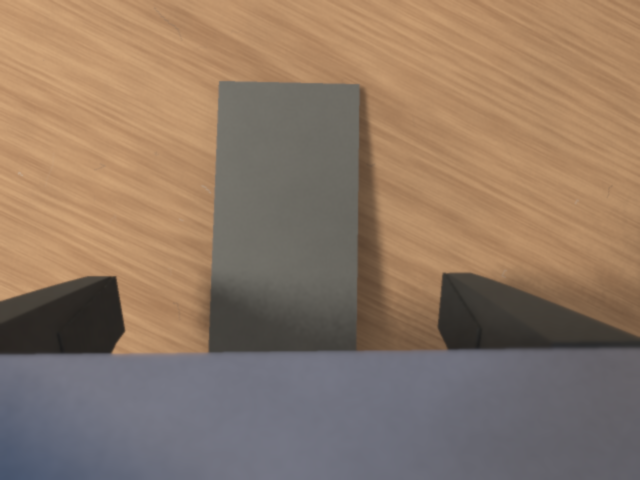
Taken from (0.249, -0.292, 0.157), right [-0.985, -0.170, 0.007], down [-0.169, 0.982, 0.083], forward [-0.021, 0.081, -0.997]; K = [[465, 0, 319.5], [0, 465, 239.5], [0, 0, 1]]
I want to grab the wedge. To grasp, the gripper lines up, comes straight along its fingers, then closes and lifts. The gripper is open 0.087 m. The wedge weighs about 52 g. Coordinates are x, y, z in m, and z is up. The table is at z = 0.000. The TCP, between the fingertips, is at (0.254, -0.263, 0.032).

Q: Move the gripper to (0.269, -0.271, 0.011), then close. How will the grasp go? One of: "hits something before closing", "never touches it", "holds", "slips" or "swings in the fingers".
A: holds
